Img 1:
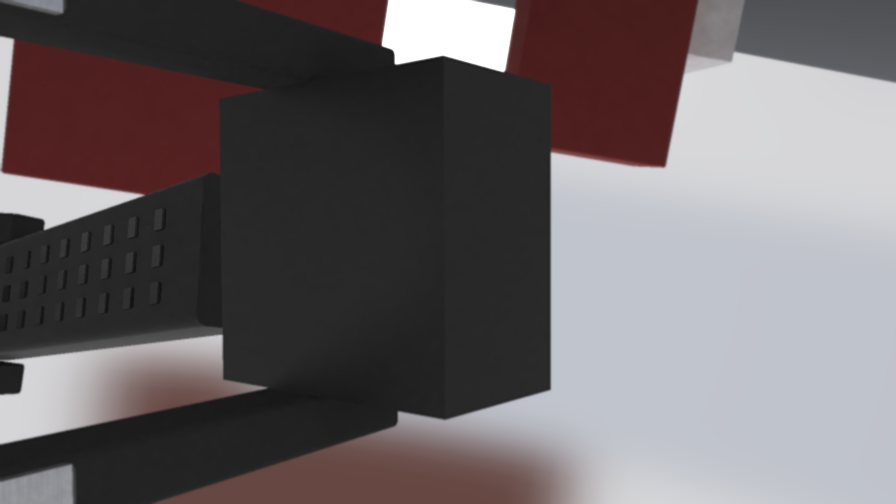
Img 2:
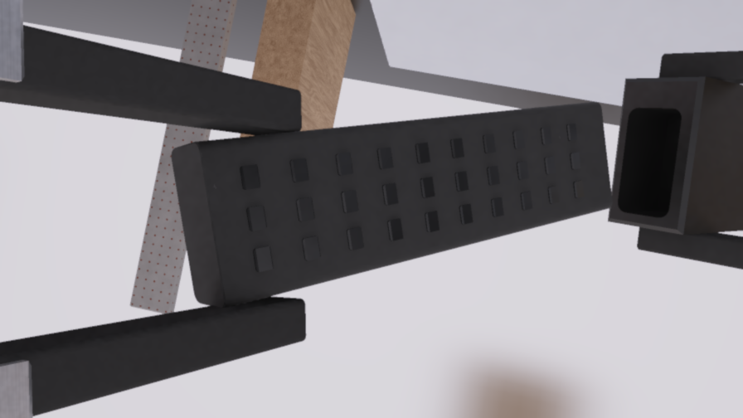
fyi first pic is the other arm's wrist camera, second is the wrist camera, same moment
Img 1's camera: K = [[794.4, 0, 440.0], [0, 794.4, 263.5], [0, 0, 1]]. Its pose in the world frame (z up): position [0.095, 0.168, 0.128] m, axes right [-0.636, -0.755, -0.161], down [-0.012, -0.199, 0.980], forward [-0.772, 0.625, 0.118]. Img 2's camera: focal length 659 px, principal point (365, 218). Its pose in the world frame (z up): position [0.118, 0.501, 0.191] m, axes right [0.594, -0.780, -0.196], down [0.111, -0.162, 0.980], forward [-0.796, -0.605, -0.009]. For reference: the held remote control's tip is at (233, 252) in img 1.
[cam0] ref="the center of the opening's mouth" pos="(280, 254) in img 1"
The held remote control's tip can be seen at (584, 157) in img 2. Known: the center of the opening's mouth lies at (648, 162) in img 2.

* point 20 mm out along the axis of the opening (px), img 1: (220, 253)
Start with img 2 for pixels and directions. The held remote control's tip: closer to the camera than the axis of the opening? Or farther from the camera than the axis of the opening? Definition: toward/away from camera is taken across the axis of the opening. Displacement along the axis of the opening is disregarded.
farther
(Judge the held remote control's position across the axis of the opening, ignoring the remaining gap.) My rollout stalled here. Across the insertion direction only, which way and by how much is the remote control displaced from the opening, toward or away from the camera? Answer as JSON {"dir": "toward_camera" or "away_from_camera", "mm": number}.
{"dir": "away_from_camera", "mm": 8}
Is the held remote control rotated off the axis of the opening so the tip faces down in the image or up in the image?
up
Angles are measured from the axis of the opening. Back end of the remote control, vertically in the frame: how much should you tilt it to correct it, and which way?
8°, up
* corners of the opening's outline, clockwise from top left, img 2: (629, 107), (683, 108), (667, 219), (616, 211)
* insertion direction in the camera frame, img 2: [0.80, -0.02, 0.60]
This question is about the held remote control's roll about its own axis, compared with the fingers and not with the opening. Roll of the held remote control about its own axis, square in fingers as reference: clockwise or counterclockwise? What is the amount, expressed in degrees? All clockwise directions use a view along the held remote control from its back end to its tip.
counterclockwise, 1 degree
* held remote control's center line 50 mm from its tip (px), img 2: (477, 176)
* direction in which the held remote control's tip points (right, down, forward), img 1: [0.76, -0.13, -0.63]
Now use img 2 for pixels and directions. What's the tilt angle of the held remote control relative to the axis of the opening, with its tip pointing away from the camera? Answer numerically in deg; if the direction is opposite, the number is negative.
0
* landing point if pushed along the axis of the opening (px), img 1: (308, 253)
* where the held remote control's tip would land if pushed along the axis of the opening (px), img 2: (628, 160)
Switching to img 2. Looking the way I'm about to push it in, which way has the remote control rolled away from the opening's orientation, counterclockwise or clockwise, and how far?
Counterclockwise, 10°.
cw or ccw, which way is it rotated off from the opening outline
ccw
